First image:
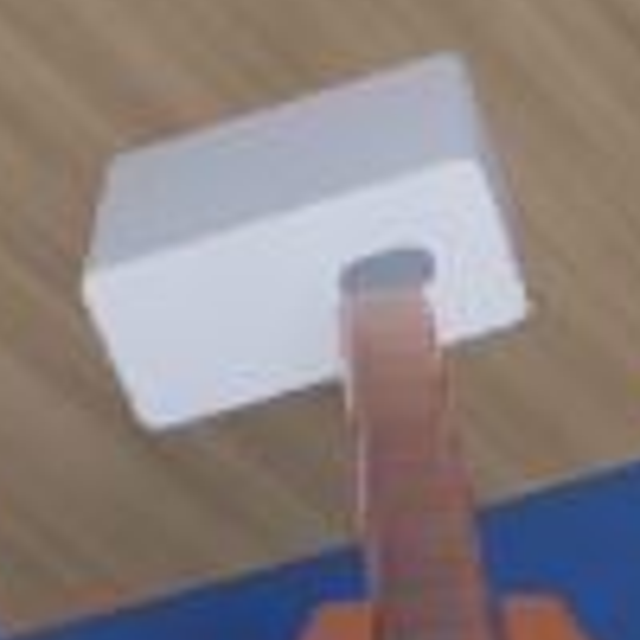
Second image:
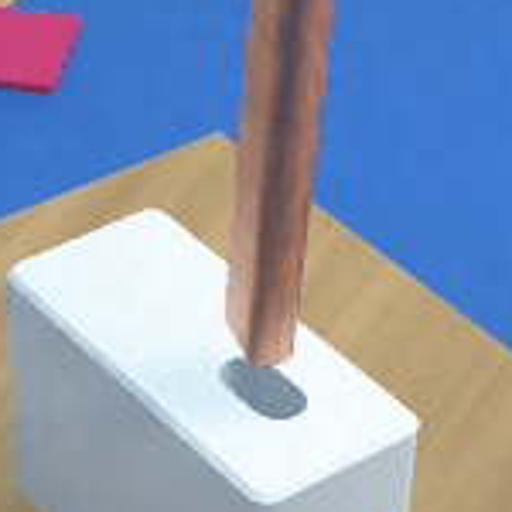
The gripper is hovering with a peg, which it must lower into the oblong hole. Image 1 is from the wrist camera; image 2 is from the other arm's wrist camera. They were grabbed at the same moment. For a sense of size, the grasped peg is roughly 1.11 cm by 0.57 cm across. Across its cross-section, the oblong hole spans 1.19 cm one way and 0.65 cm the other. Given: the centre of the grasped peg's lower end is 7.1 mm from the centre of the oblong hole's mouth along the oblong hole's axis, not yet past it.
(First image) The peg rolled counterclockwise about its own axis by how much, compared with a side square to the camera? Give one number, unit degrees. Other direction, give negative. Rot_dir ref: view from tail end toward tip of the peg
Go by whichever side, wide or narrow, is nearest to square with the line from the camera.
-6
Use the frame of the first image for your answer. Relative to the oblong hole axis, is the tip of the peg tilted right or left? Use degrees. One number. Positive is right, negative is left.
-3
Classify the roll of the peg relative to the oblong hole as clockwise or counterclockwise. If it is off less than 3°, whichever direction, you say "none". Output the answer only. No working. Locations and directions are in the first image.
clockwise
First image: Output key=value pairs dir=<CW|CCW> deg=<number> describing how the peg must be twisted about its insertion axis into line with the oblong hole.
dir=CCW deg=17
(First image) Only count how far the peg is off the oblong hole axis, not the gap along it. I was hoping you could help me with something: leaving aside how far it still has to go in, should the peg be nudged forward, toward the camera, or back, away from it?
forward
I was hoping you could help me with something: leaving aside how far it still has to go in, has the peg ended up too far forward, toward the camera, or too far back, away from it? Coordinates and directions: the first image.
back
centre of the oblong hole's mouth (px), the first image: (386, 275)
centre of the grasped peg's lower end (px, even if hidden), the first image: (384, 310)
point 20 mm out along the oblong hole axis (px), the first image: (392, 362)
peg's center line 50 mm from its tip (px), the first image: (424, 564)
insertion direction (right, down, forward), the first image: [-0.05, -0.47, 0.88]
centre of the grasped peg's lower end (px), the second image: (258, 335)
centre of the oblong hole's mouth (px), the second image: (262, 387)
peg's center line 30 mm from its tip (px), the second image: (280, 109)
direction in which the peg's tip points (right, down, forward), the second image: [-0.04, 0.75, 0.66]
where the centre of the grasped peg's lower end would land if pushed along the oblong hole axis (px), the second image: (255, 386)
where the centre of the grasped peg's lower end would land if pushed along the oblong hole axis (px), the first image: (382, 281)
